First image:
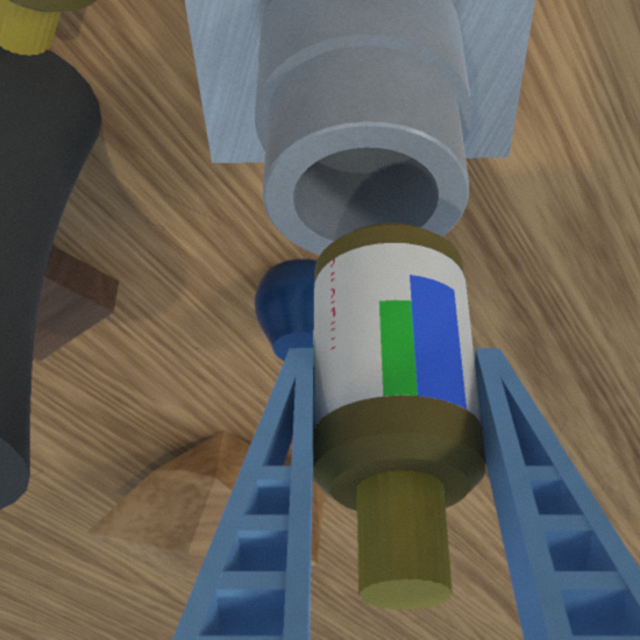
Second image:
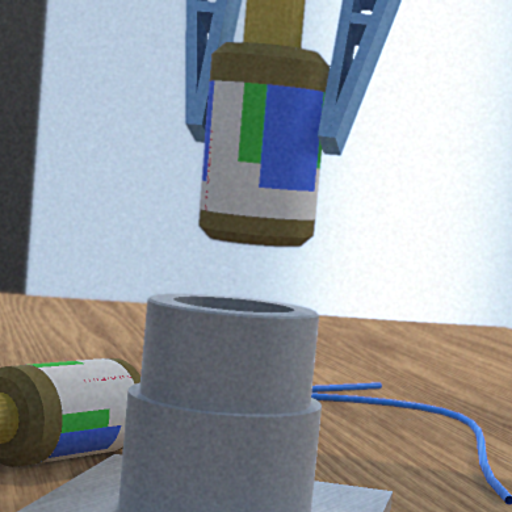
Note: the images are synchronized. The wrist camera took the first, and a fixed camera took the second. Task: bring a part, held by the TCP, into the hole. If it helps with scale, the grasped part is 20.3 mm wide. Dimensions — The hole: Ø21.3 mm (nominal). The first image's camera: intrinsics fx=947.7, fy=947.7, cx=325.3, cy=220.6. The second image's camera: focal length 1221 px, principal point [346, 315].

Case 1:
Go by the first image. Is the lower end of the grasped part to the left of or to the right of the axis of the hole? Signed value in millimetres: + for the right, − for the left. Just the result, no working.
+3

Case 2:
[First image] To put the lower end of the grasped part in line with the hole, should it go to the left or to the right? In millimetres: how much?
left, 3 mm

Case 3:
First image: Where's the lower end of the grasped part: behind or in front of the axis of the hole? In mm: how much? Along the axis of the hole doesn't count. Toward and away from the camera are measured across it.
0 mm

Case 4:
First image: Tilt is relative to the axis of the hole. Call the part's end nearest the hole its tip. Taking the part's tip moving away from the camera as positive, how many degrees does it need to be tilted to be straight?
2°
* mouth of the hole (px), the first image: [365, 199]
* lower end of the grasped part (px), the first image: [388, 259]
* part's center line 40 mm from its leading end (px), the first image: [403, 546]
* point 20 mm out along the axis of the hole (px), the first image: [370, 311]
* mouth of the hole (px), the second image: [234, 304]
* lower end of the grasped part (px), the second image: [255, 242]
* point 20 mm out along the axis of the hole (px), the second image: [244, 190]
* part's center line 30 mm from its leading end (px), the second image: [270, 67]
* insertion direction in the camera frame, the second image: [-0.10, 0.99, 0.10]
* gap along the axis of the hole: 11 mm
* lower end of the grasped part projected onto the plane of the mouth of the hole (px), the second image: [249, 306]
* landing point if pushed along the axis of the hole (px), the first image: [384, 199]
